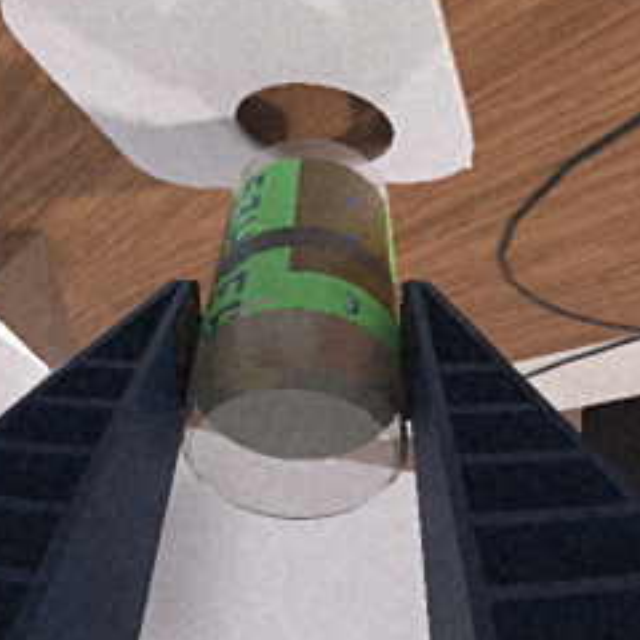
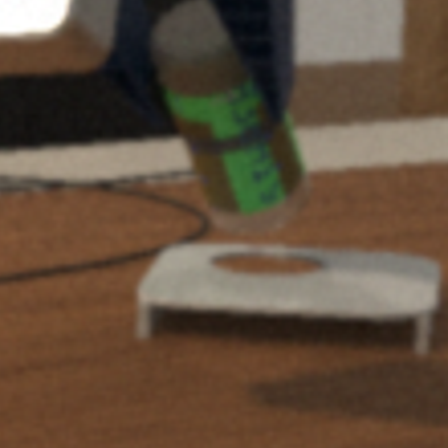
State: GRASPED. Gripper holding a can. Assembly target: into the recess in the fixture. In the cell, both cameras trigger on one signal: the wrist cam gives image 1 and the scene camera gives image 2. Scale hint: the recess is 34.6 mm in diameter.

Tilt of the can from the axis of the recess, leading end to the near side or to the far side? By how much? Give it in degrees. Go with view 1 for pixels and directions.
Far side, 34 deg

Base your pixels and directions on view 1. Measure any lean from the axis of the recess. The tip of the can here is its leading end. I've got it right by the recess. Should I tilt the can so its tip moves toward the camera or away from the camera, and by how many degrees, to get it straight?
Tip toward the camera, 34°

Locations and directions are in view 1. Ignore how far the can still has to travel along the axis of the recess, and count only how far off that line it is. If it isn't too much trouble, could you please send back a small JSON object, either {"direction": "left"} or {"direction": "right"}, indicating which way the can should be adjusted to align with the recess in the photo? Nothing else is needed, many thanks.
{"direction": "left"}

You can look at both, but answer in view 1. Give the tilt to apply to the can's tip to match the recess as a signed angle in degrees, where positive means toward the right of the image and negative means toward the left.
+2°

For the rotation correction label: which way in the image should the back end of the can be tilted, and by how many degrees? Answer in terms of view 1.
Left, 2°

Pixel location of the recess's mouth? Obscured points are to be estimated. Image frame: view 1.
(313, 129)

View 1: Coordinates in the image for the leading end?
(310, 203)

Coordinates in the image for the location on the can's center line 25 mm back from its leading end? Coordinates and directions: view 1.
(305, 276)

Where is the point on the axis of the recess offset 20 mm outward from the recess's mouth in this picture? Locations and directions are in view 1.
(301, 213)

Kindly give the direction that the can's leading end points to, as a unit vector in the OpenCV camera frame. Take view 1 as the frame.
[0.00, -0.50, 0.87]

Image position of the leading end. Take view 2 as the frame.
(261, 203)

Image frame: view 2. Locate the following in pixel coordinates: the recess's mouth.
(266, 263)

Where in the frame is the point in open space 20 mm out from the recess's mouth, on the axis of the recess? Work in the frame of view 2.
(269, 197)

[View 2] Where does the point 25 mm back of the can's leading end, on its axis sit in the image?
(240, 140)

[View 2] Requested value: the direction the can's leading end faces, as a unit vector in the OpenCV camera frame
[0.26, 0.74, 0.62]

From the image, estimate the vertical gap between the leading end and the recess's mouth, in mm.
18.1 mm

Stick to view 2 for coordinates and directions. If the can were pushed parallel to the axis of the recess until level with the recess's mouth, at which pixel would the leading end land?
(259, 263)

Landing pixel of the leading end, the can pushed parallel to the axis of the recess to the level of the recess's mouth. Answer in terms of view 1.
(321, 126)

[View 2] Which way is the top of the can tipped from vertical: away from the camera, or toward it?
toward

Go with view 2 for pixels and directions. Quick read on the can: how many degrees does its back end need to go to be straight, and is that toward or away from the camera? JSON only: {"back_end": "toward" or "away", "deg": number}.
{"back_end": "away", "deg": 30}

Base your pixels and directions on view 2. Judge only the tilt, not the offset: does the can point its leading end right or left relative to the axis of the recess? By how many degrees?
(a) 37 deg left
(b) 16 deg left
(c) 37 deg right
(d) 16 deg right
d
